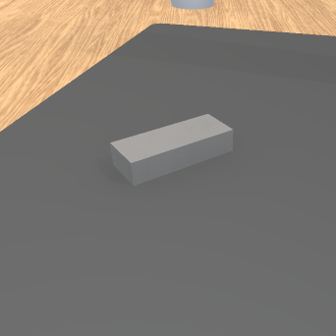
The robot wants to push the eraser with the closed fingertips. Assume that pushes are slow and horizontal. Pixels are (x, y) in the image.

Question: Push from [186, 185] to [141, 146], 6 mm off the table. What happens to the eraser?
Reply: It slides, and turns clockwise by about 45° (seen from above).
